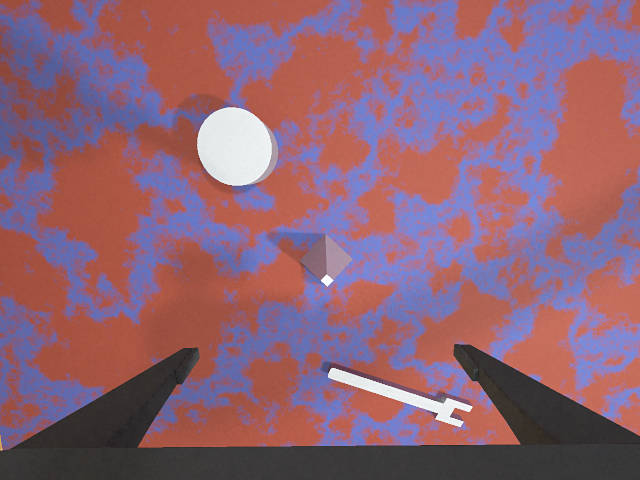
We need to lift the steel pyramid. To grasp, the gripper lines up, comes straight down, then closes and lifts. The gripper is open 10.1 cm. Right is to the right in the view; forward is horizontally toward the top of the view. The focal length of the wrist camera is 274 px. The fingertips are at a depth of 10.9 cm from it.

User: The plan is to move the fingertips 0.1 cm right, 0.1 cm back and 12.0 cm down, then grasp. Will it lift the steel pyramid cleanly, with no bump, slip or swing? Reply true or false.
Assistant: false
